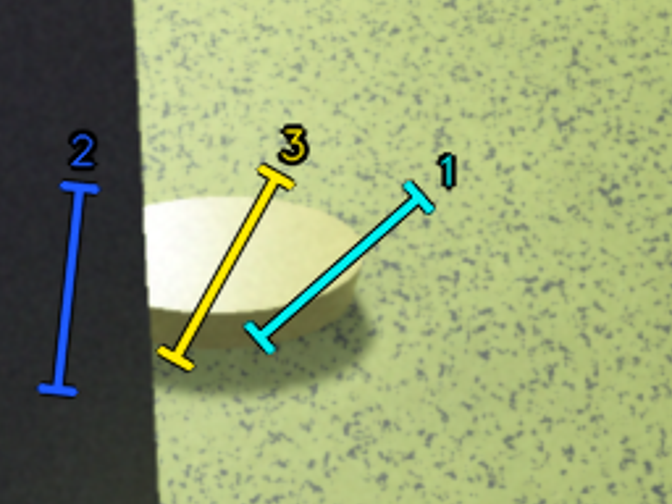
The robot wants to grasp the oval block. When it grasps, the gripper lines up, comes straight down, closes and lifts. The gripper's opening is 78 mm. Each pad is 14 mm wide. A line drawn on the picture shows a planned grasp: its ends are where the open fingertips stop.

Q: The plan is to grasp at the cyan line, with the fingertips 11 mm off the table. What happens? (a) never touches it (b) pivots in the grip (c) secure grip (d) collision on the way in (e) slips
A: d
